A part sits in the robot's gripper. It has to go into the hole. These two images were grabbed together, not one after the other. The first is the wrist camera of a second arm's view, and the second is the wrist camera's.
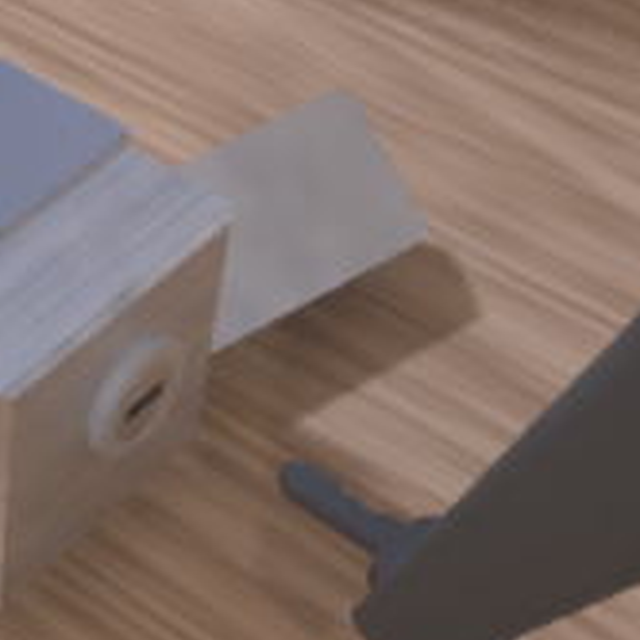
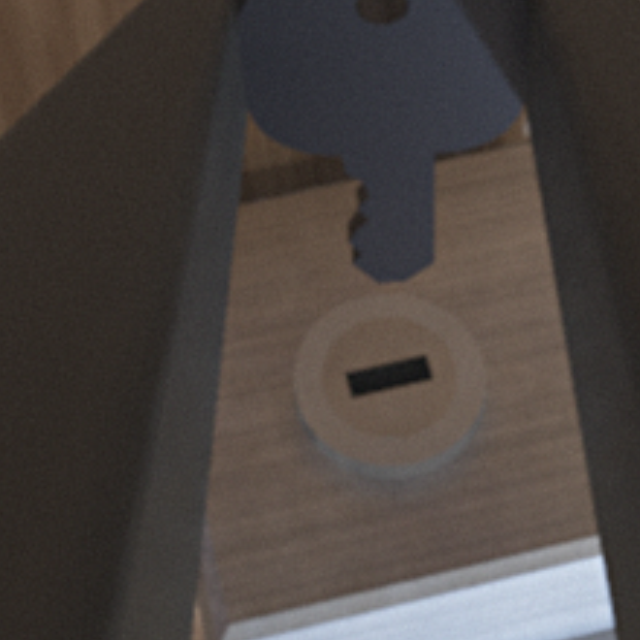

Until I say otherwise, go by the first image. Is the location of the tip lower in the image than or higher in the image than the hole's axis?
higher
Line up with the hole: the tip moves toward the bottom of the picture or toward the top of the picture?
down
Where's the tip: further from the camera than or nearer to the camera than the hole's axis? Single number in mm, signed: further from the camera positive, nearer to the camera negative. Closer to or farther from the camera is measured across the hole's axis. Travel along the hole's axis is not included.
-2
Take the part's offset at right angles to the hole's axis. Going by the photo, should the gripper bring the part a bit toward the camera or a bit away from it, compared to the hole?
A bit away from the camera, 2 mm.
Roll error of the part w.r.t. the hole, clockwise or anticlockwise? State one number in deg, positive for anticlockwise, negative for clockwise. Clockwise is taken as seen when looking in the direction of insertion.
-13.7
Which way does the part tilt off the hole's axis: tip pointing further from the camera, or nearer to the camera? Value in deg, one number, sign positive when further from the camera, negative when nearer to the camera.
-1.6
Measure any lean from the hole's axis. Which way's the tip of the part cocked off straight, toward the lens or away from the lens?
Toward
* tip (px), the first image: (283, 469)
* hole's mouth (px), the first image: (144, 401)
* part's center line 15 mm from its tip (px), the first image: (368, 525)
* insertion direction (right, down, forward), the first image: [-0.74, -0.54, 0.39]
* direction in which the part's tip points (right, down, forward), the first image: [-0.74, -0.57, 0.36]
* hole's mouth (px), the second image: (389, 376)
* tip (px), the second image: (390, 272)
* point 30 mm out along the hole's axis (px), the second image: (386, 209)
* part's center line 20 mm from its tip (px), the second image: (386, 131)
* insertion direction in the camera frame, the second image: [0.07, 0.67, 0.74]
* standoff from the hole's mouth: 25 mm
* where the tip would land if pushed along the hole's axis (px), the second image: (392, 405)
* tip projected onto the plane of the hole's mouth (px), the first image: (148, 384)
